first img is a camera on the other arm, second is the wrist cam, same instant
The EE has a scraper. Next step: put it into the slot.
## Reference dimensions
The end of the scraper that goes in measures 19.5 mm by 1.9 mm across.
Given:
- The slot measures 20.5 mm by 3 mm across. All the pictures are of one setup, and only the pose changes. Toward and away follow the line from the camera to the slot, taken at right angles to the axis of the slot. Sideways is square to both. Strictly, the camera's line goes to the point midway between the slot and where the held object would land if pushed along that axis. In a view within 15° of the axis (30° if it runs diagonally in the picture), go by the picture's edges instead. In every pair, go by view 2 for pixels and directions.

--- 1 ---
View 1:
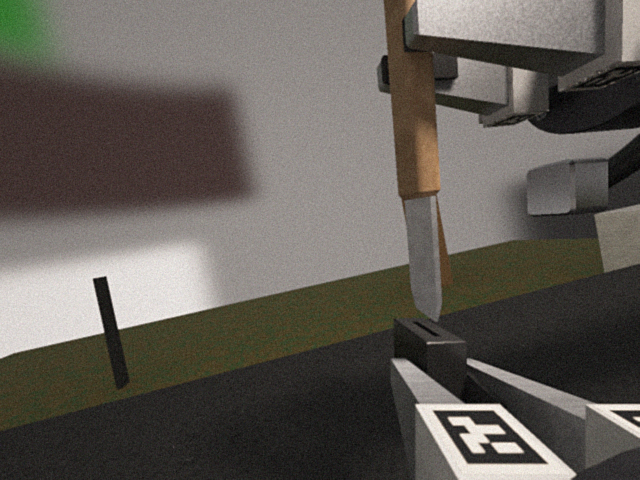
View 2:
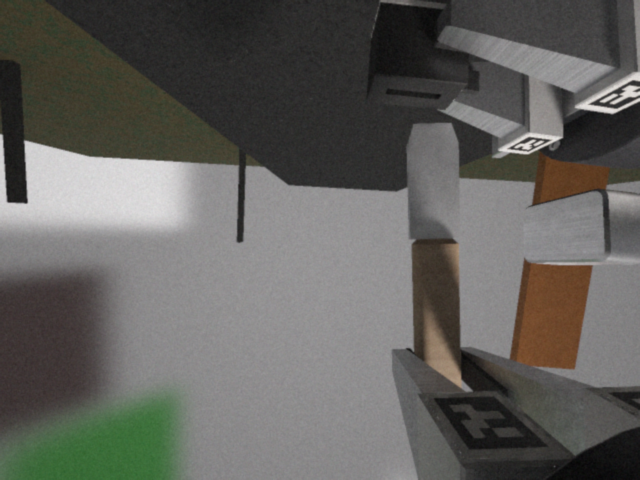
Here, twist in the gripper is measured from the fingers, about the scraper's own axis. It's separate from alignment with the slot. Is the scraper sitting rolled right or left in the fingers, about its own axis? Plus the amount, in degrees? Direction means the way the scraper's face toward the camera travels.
0°
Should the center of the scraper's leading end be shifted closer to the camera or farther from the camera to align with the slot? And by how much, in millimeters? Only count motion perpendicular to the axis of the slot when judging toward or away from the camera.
closer, 7.2 mm
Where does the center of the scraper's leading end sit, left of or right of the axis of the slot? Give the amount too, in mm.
right, 7.3 mm
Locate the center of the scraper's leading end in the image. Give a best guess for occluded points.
(431, 123)
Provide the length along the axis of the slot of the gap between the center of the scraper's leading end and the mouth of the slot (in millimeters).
8.3 mm

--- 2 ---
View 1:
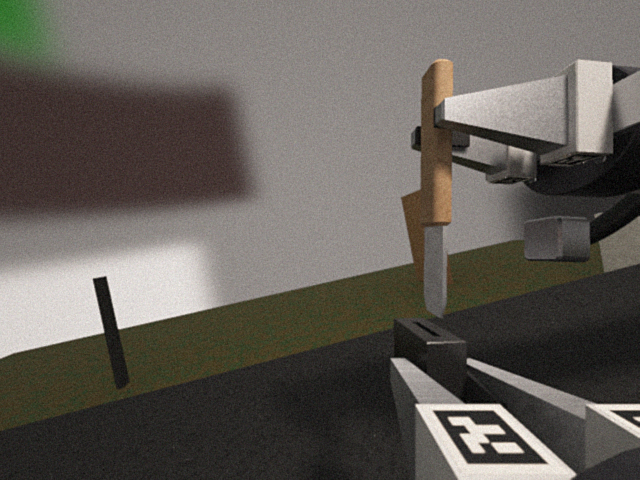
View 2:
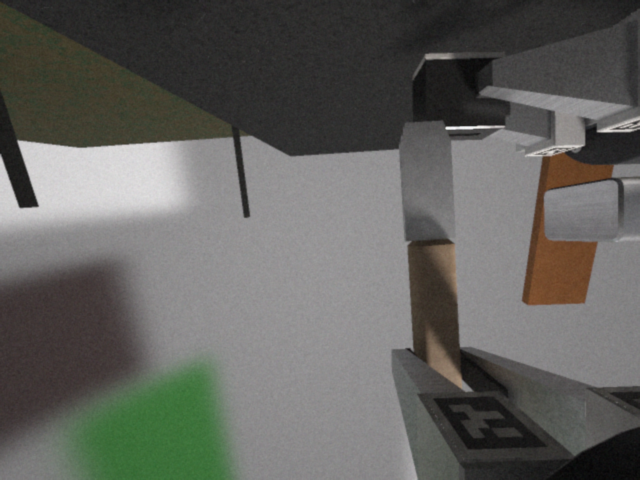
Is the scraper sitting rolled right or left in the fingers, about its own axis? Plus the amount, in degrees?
right, 2°
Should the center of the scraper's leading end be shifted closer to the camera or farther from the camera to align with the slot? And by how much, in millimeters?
farther, 23.0 mm
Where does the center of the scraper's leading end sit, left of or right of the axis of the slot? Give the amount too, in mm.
left, 12.0 mm
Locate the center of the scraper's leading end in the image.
(423, 122)
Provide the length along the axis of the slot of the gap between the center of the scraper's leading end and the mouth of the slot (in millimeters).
0.5 mm

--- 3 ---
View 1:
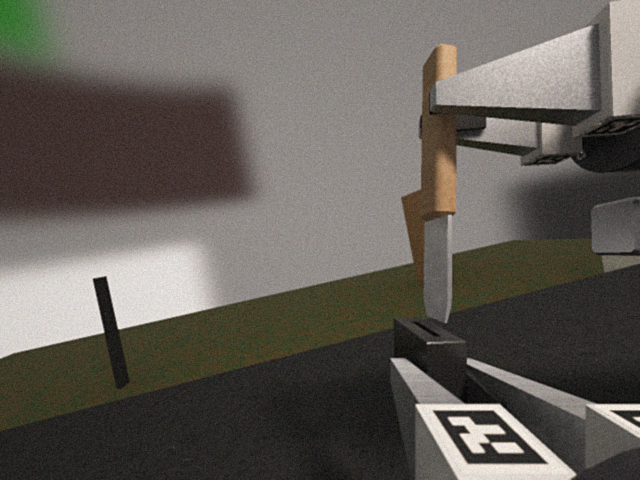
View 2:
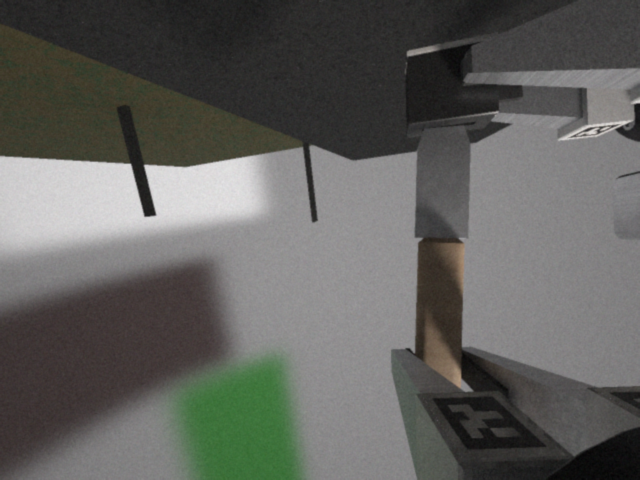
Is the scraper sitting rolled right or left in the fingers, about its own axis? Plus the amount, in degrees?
left, 16°
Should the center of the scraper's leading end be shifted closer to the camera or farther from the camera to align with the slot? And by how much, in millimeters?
farther, 7.4 mm
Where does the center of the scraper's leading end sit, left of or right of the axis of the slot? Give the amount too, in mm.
left, 1.7 mm
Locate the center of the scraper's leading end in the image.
(443, 127)
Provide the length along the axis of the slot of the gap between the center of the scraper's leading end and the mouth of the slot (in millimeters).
2.8 mm

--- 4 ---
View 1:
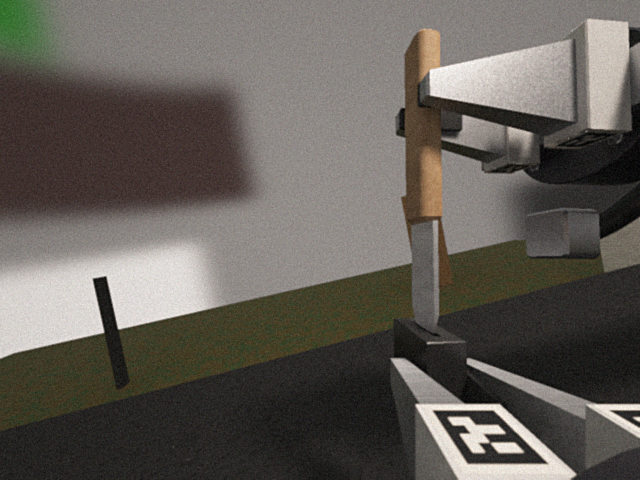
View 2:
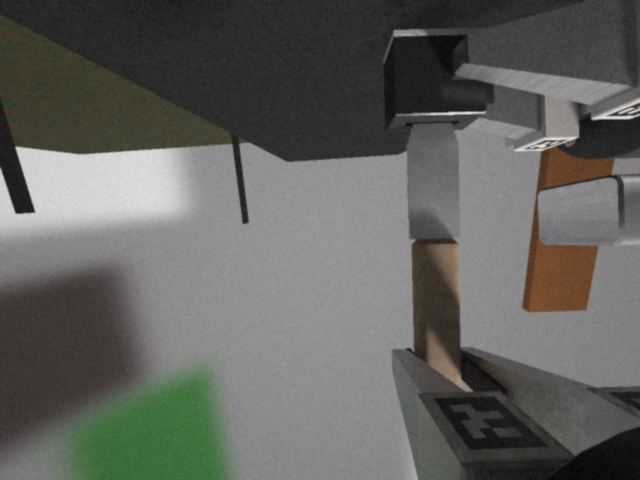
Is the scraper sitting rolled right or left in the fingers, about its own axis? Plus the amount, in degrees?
0°
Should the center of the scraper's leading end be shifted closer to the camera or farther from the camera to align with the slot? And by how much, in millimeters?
0.0 mm
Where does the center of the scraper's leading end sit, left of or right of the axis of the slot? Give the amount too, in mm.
0.0 mm
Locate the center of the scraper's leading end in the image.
(431, 123)
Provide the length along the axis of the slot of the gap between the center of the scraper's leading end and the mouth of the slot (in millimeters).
0.1 mm
